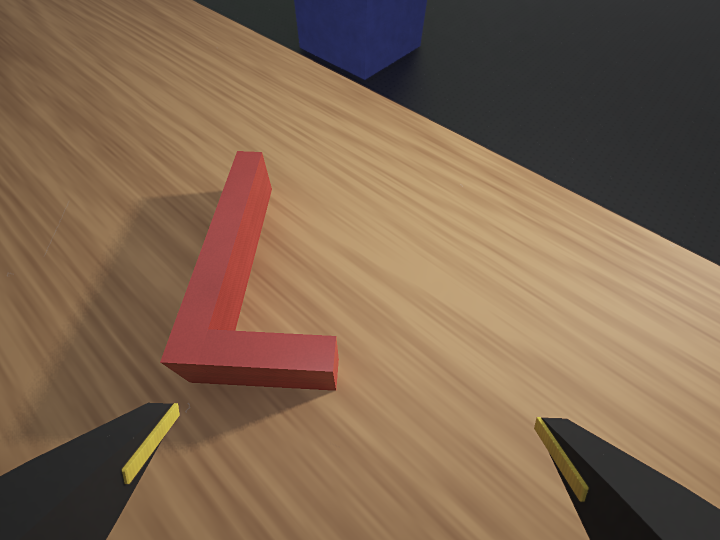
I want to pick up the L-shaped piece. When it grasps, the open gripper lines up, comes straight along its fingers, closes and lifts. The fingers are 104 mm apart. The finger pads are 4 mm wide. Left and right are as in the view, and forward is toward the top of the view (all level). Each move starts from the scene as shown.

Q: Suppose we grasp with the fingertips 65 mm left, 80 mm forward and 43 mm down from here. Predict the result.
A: It's held firmly, and lifts cleanly.

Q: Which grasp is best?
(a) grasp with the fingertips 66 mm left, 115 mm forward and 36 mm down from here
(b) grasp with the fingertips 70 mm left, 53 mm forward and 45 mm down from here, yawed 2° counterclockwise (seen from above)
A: (a)

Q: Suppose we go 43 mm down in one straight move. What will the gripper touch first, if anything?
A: Nothing

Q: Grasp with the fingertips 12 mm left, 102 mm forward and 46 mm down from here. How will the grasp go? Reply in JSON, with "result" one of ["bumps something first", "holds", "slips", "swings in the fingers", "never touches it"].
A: {"result": "bumps something first"}

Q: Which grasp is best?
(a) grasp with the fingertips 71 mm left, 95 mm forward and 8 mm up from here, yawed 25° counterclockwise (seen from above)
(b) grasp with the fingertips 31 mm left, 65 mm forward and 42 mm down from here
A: (b)

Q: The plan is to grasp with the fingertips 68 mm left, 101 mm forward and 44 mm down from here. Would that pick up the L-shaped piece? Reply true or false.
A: true

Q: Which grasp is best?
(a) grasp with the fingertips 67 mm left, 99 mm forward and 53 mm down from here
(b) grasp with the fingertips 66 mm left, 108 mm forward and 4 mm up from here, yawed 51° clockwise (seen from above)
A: (a)

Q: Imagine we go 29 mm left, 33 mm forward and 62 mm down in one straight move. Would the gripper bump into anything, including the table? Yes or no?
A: Yes

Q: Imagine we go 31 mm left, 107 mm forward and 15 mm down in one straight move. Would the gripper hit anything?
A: No
